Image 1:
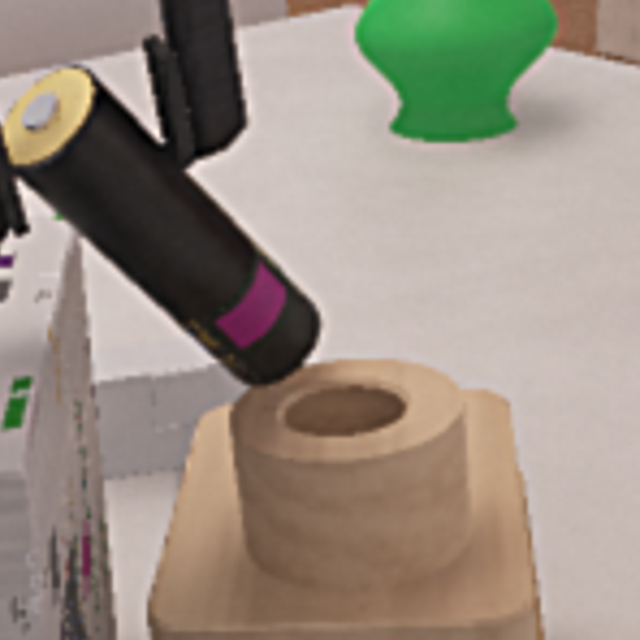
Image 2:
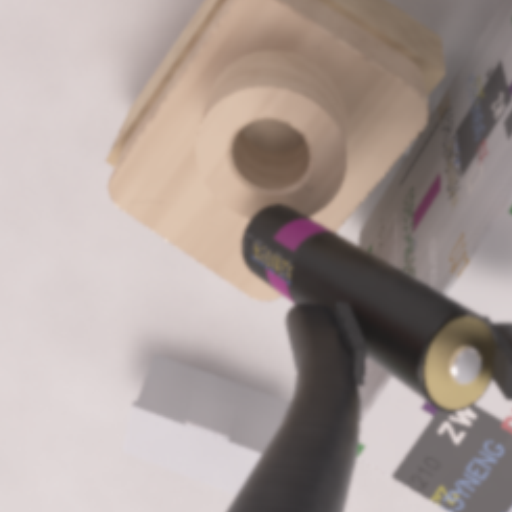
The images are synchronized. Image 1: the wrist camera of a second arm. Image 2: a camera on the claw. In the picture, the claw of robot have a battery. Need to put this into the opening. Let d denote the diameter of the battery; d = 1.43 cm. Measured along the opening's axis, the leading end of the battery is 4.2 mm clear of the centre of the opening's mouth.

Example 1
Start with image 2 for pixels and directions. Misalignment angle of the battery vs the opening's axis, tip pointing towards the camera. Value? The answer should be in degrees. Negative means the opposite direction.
-18
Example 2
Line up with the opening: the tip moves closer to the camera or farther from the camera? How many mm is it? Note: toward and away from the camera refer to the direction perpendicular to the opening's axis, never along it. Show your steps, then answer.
Image 2: tip at (272, 240), opening at (270, 156)
Image 1: tip at (274, 341), opening at (343, 406)
Let g be the gap along the axis, d the offset away from image 2's camera, and s the offset to the right in image 2
s ≈ 2.6 mm
In image 2 it looks 15.2 mm out along the axis: 0.49 g + 0.87 d - 0.01 s = 15.2
In image 1 it looks 9.5 mm out along the axis: 0.9 g + 0.4 d - 0.16 s = 9.5
Solving: g = 4.3 mm, d = 15.1 mm
Answer: 15.1 mm closer
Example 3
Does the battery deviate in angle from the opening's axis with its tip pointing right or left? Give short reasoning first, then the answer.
Tip at (272, 240)
50 mm back along its center line: (461, 363)
If it were straight, that would be at (247, 447)
The difference has a component of 207.4 px right
At about 7.45 px/mm, that's 207.4 / 7.45 = 27.8 mm
Its rear end leans asin(27.8 / 50) = 34° that way, so its tip points left
Answer: left
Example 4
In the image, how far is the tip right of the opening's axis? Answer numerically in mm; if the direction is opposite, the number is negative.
2.6
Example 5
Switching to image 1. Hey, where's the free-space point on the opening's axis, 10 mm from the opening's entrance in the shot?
(336, 332)
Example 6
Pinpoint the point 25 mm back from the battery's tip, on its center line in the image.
(170, 238)
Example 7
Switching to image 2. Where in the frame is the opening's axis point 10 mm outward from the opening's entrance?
(265, 183)
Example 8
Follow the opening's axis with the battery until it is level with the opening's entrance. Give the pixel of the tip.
(274, 228)
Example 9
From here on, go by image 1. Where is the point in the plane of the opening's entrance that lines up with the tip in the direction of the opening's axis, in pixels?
(278, 369)
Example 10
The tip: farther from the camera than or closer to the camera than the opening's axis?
farther
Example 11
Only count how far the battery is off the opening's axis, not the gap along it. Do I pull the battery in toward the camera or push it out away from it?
Pull it in toward the camera, 13.3 mm.
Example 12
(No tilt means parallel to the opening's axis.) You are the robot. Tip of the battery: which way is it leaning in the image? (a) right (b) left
a
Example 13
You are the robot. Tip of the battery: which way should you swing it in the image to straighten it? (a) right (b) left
b
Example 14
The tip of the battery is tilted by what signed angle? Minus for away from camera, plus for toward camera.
-29°
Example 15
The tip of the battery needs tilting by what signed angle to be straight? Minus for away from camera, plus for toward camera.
+29°
